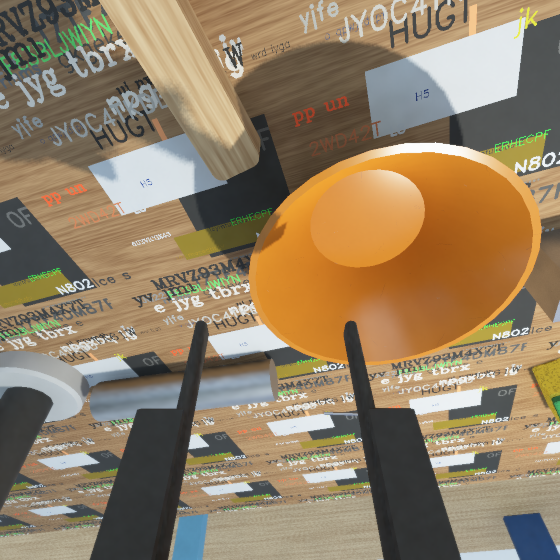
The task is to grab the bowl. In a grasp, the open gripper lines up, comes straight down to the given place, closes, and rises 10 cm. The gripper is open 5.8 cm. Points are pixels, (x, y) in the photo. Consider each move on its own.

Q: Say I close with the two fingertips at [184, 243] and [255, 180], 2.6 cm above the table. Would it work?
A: No

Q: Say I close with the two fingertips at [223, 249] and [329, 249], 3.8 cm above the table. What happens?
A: It swings in the fingers, since they grip too far from its center of mass.
